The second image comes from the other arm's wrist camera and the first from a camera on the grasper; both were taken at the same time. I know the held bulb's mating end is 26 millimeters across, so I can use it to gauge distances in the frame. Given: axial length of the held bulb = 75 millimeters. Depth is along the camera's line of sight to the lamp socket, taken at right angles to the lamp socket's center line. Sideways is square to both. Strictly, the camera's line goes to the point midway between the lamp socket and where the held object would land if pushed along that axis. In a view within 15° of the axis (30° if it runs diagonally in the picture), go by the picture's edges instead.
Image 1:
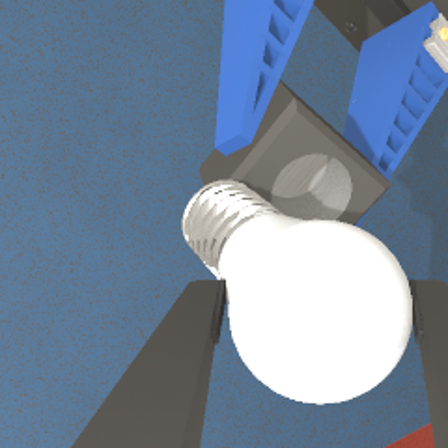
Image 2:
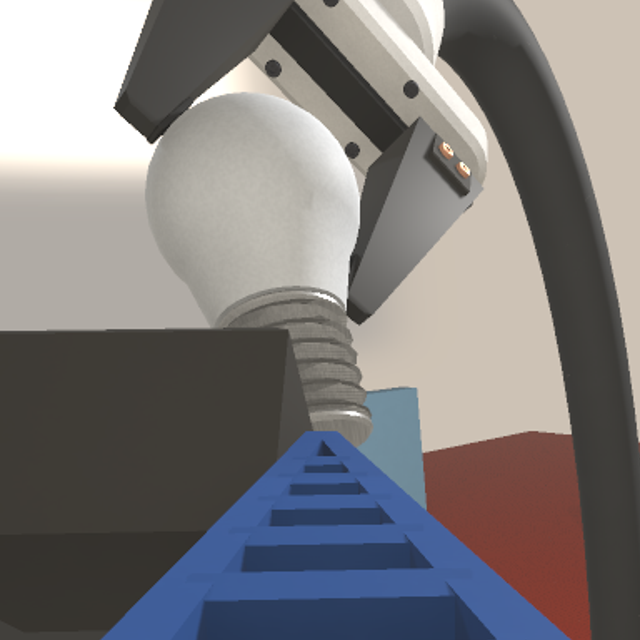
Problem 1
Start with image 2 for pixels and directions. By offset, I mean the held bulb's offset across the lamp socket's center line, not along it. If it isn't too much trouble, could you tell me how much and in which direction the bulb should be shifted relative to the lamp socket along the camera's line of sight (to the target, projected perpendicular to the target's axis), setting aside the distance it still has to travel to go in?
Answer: 16 mm toward the camera
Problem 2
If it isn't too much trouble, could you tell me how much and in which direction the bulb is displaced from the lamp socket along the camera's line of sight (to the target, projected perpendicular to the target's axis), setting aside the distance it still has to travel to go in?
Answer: 16 mm away from the camera
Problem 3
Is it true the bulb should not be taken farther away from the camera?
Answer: Yes
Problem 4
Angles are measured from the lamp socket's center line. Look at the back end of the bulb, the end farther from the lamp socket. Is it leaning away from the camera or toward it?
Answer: Toward it
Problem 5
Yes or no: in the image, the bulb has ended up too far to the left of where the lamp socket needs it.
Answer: No
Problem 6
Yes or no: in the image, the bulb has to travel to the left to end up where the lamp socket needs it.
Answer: Yes
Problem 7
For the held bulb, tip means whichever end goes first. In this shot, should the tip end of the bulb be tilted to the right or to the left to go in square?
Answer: It should be tilted to the left.
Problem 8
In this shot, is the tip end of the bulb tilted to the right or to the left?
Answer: It's tilted to the right.
